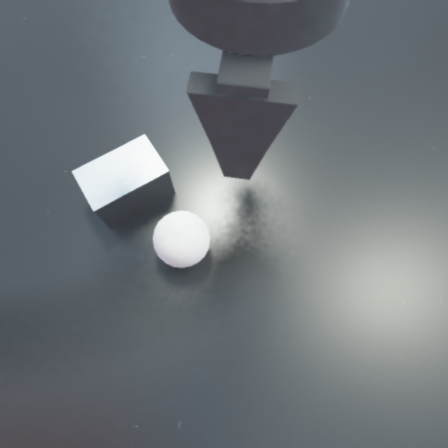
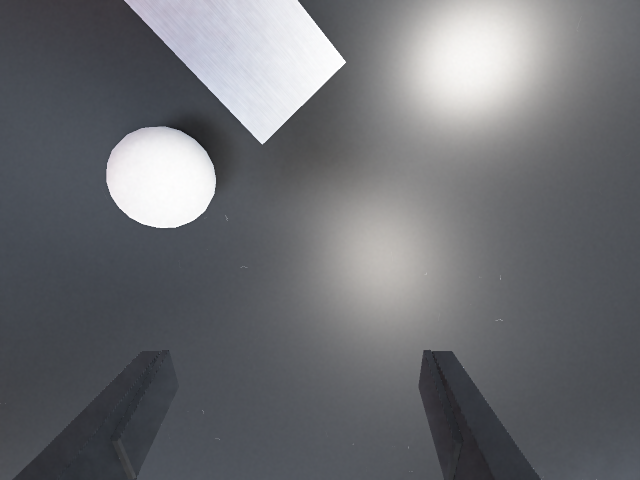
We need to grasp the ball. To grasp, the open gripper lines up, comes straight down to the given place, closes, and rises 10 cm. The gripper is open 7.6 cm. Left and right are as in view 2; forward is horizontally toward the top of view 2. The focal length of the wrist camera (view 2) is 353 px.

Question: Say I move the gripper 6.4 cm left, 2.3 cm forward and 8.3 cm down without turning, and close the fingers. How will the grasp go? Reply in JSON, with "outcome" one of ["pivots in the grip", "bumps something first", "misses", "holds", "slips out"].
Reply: {"outcome": "holds"}
